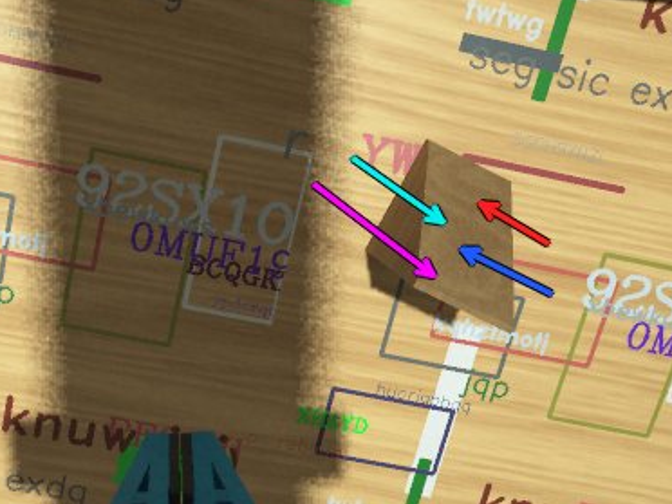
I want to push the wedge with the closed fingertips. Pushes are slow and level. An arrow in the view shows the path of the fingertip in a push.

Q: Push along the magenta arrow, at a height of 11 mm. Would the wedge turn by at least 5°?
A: Yes

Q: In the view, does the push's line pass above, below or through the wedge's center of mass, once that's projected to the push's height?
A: Below it

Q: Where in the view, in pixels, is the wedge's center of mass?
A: (445, 241)

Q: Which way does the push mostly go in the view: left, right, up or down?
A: right

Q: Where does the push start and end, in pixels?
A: From (315, 185) to (432, 275)
